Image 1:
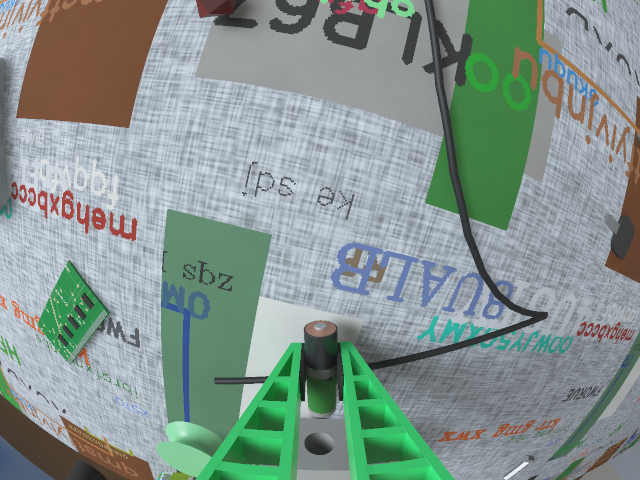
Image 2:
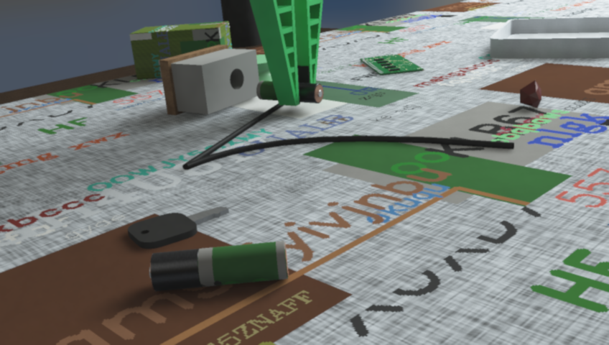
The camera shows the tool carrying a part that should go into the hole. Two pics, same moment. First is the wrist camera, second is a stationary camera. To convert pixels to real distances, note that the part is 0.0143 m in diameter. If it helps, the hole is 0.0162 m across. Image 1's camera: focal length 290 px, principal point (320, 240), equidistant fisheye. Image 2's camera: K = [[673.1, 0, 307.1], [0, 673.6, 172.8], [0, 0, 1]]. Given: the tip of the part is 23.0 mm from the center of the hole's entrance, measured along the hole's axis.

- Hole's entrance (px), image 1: (319, 443)
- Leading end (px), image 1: (322, 408)
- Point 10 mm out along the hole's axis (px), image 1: (320, 433)
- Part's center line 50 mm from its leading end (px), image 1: (320, 328)
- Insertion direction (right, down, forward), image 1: [-0.07, 0.96, 0.26]
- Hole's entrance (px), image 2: (236, 79)
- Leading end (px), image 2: (261, 90)
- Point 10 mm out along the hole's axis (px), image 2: (246, 79)
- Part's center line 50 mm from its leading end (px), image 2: (319, 93)
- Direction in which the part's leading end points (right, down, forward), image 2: [-0.87, -0.11, 0.49]
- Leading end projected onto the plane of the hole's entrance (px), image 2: (238, 88)
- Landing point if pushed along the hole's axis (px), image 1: (318, 433)
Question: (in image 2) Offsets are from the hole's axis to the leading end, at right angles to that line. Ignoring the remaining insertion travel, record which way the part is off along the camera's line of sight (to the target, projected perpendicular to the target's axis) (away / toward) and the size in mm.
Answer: Away, 2.0 mm
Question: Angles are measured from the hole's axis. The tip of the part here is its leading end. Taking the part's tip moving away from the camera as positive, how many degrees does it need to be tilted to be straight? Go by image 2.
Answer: 5°
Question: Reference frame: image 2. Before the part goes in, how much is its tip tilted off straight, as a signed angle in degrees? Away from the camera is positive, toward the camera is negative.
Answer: -5°
